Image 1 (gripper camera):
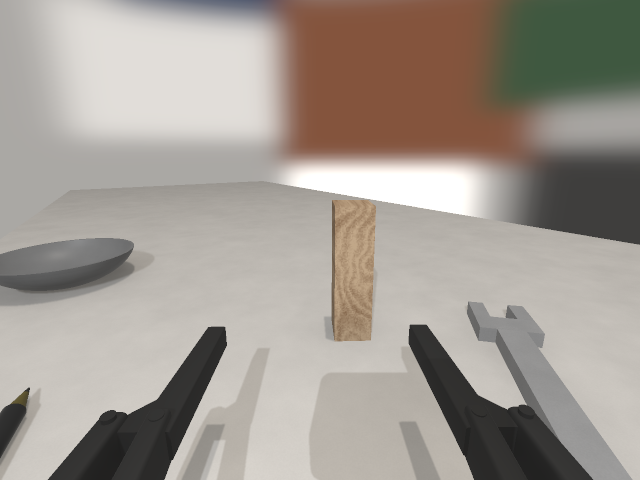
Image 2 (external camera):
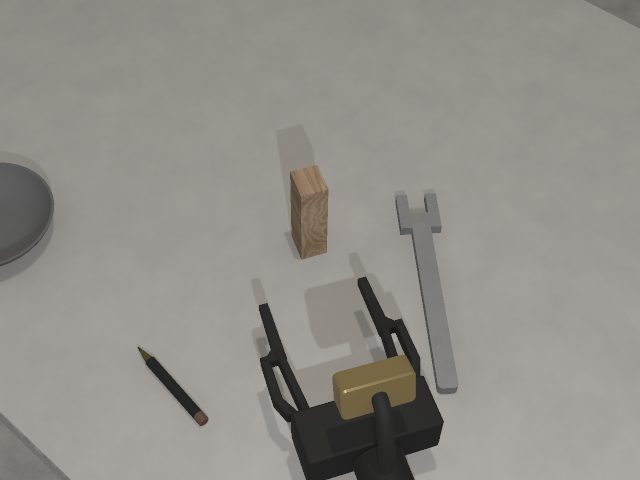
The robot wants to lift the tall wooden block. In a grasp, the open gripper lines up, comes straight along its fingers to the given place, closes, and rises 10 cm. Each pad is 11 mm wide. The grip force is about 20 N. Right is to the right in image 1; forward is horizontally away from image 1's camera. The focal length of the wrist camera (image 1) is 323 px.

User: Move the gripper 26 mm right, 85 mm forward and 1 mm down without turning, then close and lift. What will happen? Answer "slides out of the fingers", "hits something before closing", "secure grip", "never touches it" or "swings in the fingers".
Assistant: secure grip

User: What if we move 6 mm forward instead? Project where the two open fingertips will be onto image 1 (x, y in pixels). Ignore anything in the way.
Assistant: [229, 329] and [405, 327]

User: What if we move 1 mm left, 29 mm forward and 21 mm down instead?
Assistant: [240, 341] and [392, 339]

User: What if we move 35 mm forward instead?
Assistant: [243, 304] and [393, 303]

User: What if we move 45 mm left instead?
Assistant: [135, 336] and [318, 334]
